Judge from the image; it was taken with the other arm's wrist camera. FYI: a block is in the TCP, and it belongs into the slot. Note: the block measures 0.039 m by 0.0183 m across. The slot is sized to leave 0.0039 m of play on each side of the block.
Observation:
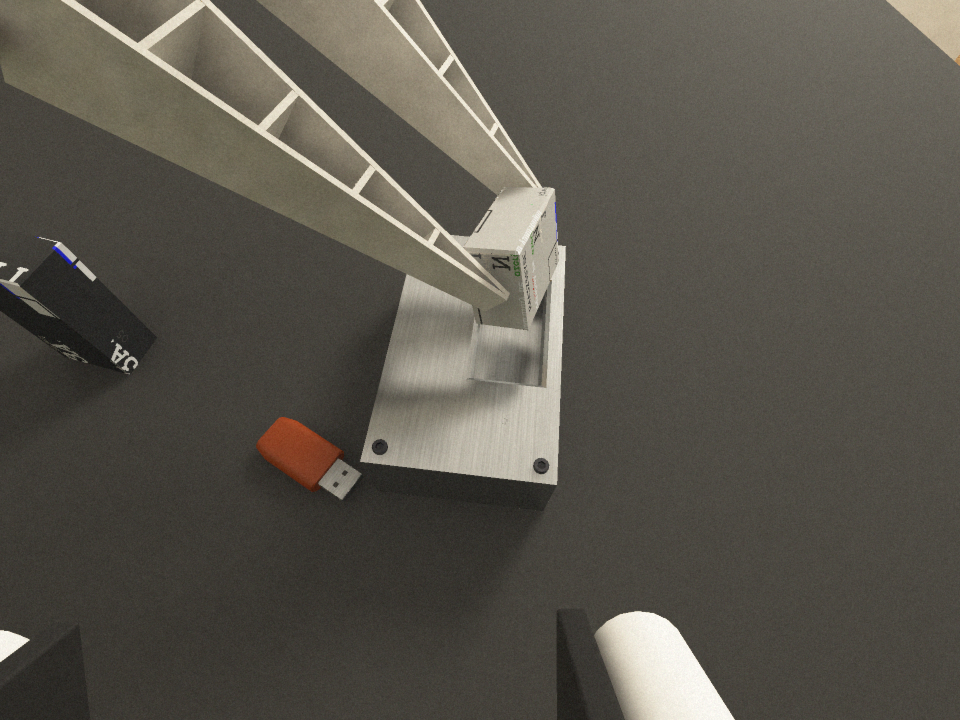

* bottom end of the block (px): (519, 292)
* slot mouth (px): (511, 326)
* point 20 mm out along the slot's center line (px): (515, 294)
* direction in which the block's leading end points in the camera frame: [0.16, 0.70, 0.69]
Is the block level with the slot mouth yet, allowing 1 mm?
no
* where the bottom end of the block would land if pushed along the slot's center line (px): (515, 322)
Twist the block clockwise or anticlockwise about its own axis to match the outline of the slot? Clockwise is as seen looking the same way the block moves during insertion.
anticlockwise
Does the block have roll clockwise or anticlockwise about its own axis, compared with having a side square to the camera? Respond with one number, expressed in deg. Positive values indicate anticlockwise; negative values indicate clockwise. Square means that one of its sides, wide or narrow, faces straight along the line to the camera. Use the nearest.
-22
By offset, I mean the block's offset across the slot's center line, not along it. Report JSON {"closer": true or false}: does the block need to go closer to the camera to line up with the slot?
{"closer": true}
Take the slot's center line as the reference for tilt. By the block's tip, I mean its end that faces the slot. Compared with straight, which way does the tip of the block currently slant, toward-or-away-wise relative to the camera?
Toward the camera
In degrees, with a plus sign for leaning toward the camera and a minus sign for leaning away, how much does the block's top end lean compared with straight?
-13°
